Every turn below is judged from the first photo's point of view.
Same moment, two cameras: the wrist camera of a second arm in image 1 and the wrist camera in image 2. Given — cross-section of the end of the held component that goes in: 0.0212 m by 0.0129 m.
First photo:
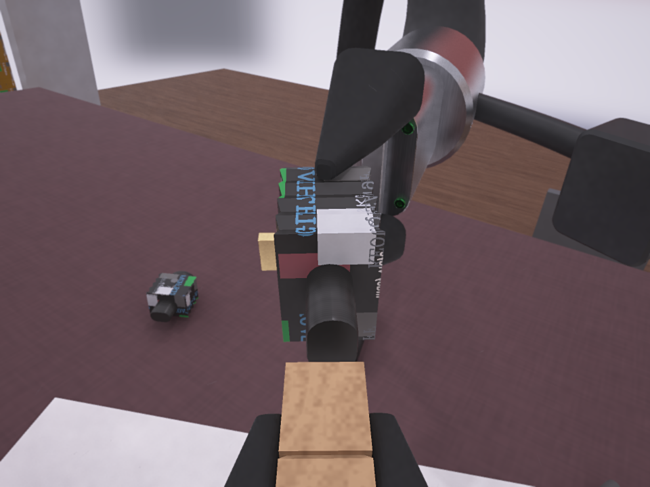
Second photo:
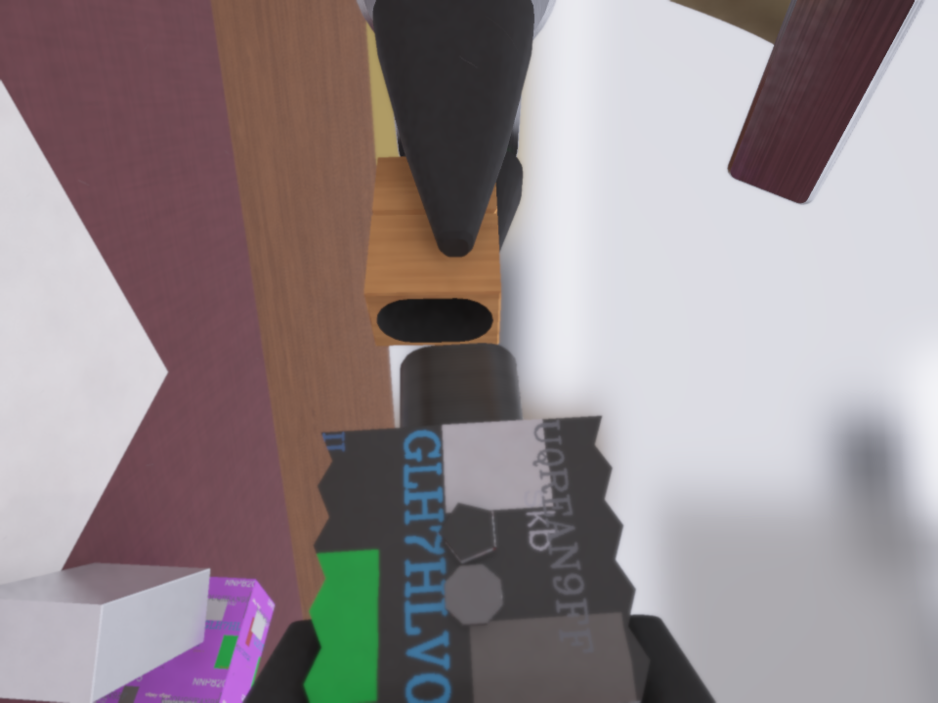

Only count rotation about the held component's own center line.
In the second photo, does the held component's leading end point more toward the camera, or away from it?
away
